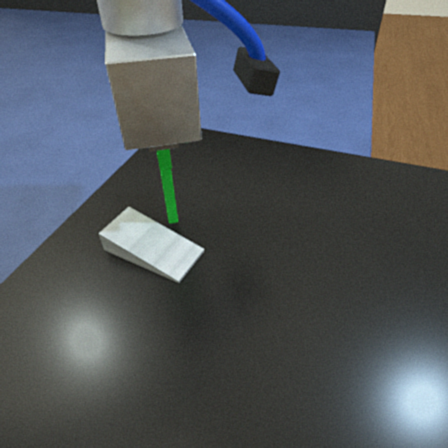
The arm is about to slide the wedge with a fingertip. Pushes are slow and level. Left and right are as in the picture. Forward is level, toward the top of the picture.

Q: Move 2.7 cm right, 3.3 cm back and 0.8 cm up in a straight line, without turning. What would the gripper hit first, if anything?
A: Nothing
